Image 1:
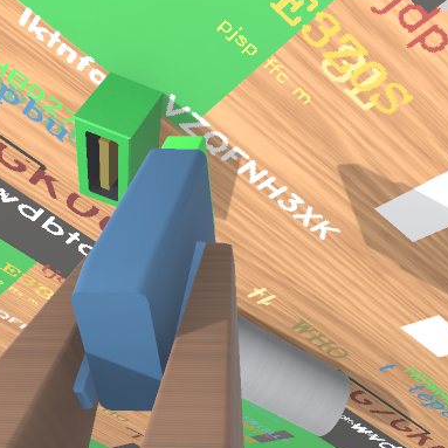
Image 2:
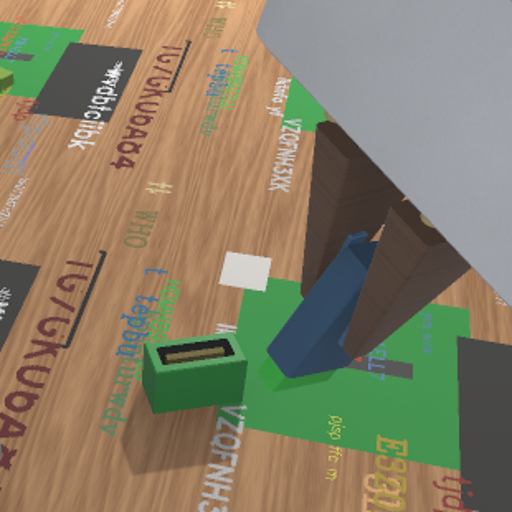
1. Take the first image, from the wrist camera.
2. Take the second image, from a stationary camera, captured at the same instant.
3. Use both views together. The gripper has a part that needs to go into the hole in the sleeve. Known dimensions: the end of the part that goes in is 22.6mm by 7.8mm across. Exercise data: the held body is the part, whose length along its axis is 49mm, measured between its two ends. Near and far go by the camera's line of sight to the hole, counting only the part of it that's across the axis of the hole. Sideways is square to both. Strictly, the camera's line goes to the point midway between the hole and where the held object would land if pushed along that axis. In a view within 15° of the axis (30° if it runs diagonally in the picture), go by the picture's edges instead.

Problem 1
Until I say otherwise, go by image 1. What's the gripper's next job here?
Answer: Tilt the part's tail end 21° away from the camera, pivoting on its tip. Roll it 18° clockwise, as seen from its tail end. Move the part 18.4 mm left and 26.4 mm away from the camera. Then push it straight in.

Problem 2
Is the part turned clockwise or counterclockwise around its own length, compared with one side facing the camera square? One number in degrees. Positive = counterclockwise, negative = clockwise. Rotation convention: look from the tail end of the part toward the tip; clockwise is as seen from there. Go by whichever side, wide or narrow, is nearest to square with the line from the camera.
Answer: +25
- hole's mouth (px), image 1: [102, 168]
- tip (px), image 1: [192, 184]
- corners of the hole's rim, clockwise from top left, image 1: [85, 130], [118, 142], [118, 202], [88, 190]
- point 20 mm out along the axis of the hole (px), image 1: [58, 229]
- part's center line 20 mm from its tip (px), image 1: [170, 238]
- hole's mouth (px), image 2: [195, 351]
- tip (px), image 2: [292, 376]
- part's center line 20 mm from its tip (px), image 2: [329, 329]
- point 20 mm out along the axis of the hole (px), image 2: [200, 301]
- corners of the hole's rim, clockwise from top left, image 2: [155, 347], [227, 337], [235, 355], [162, 365]
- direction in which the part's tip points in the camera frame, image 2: [-0.31, 0.70, 0.65]
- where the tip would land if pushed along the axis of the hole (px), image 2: [288, 401]
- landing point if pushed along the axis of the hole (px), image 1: [210, 152]
